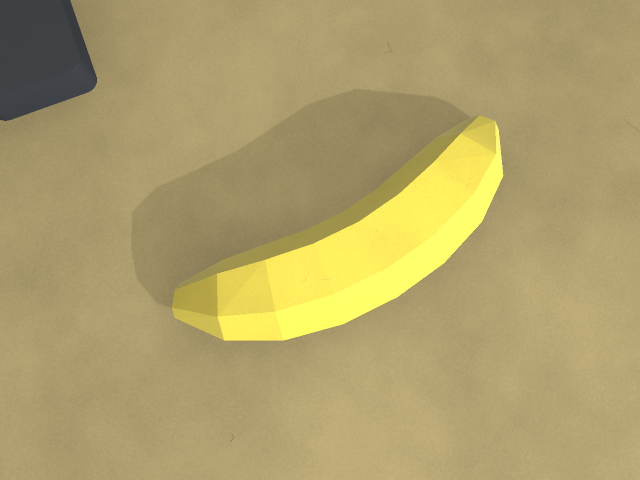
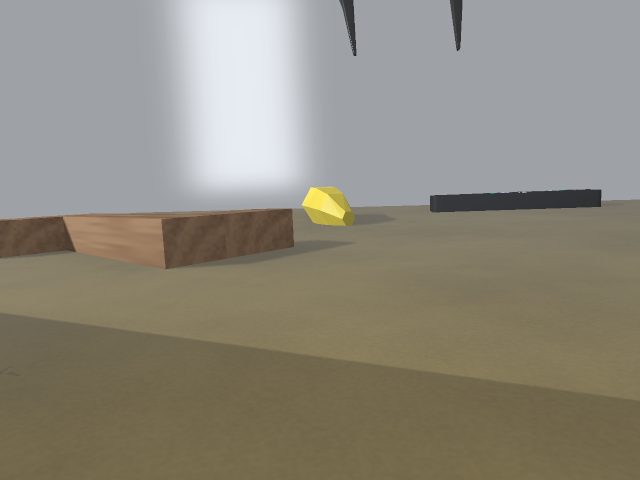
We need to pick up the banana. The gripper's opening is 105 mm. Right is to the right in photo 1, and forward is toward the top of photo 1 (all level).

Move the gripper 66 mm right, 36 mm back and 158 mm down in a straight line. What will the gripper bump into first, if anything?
Nothing
